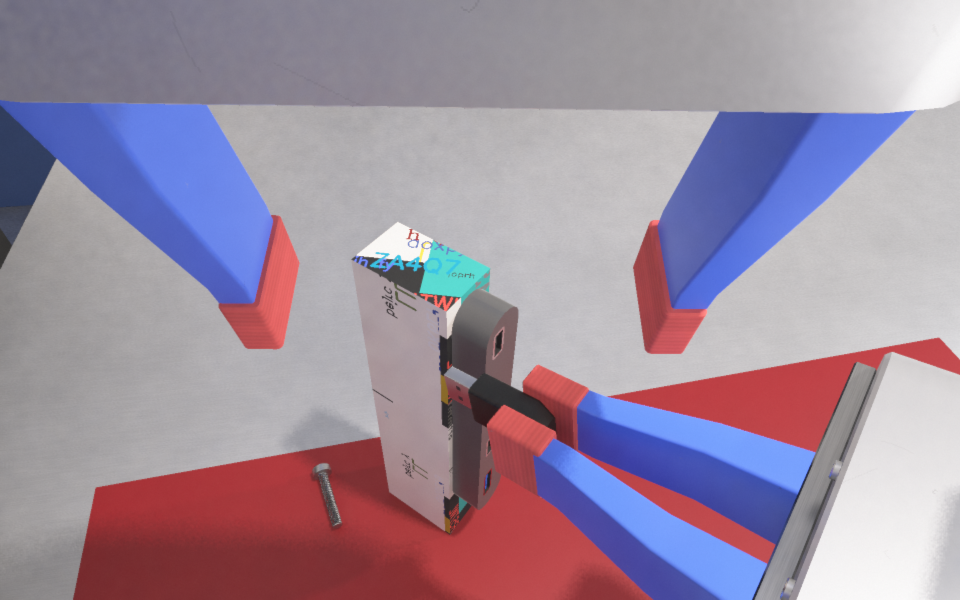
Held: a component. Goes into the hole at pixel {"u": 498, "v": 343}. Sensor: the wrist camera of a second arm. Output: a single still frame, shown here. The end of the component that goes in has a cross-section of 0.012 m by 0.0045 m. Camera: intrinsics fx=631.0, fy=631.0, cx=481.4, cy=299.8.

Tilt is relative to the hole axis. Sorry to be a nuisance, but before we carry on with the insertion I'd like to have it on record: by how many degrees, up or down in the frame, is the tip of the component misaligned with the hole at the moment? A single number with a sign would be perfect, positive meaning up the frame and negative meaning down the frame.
-3°
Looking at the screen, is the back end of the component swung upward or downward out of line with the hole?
upward
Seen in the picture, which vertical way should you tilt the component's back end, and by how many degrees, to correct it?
Down, 3°
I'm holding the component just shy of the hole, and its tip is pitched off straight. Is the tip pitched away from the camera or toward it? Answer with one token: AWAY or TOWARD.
AWAY
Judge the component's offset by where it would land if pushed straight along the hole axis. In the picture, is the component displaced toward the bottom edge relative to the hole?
Yes
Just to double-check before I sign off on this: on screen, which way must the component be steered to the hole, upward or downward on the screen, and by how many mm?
Upward, 20.4 mm
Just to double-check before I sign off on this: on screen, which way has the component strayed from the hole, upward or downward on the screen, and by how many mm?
Downward, 20.4 mm
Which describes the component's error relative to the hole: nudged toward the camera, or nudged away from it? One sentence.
It's nudged toward the camera.
